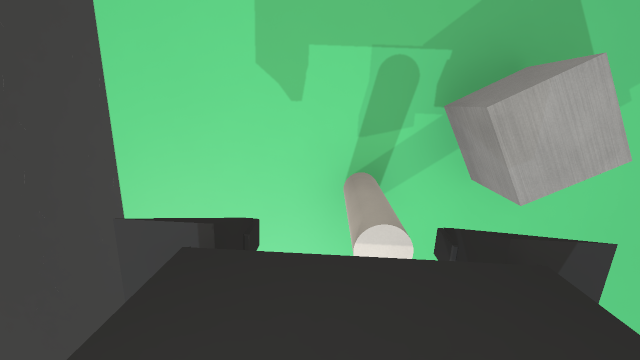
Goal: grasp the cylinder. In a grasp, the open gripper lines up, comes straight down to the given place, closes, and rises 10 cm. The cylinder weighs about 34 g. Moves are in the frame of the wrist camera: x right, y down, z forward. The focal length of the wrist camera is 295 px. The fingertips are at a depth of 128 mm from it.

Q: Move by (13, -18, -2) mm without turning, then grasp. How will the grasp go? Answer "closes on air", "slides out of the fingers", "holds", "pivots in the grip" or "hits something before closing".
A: slides out of the fingers

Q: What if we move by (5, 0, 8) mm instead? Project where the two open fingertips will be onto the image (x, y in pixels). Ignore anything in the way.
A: (273, 228) and (438, 237)

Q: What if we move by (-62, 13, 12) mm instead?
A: (134, 254) and (293, 262)

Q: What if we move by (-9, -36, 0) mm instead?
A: (239, 148) and (414, 156)
